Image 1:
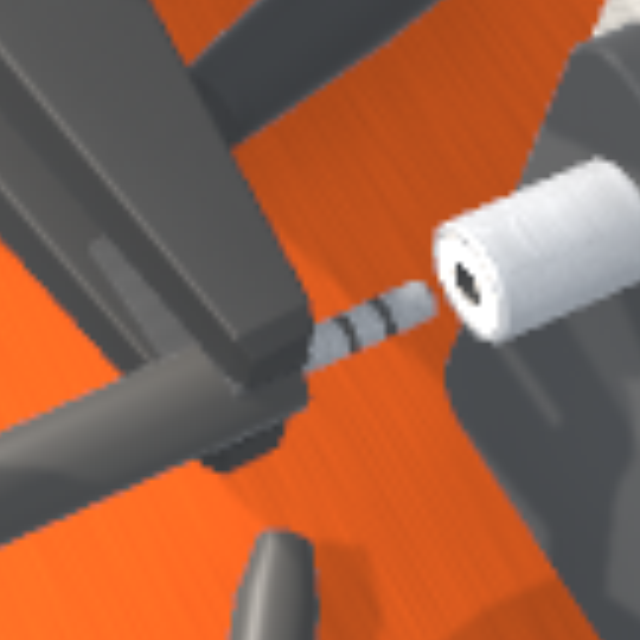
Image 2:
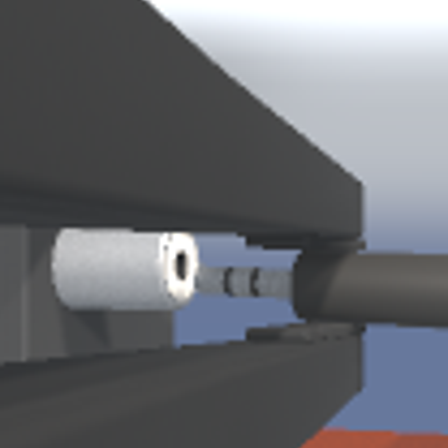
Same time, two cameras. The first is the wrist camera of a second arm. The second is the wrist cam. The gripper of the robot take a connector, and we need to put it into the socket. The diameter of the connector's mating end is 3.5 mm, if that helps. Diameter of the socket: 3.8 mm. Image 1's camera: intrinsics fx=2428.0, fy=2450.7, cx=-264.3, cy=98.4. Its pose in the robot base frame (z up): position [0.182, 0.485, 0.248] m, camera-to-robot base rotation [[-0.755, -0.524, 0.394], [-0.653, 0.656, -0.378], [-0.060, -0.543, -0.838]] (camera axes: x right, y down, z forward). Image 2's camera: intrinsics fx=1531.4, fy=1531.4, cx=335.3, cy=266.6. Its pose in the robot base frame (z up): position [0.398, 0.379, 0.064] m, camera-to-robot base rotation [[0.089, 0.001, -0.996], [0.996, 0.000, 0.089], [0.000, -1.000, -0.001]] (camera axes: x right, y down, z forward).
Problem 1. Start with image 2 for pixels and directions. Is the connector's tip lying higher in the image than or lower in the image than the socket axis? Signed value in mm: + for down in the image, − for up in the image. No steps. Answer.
1.7
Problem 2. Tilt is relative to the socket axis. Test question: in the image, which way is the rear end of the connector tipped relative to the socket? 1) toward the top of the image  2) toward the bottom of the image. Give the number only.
2
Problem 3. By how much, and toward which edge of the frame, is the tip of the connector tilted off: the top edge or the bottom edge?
2° toward the top edge
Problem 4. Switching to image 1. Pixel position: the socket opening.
(467, 284)
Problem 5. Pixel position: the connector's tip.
(428, 296)
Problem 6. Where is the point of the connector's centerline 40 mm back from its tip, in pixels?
(6, 486)
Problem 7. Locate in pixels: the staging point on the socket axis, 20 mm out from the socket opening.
(259, 374)
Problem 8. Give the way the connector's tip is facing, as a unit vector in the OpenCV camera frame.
[0.92, -0.38, 0.13]
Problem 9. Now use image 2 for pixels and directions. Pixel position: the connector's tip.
(197, 279)
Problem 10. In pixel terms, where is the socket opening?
(181, 265)
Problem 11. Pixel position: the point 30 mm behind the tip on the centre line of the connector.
(432, 291)
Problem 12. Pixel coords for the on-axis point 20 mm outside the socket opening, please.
(332, 265)
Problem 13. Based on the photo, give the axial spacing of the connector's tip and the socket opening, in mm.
2.8 mm
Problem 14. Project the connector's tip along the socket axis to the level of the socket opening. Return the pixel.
(177, 279)
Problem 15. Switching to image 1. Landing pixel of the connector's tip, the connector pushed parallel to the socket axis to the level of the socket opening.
(456, 284)
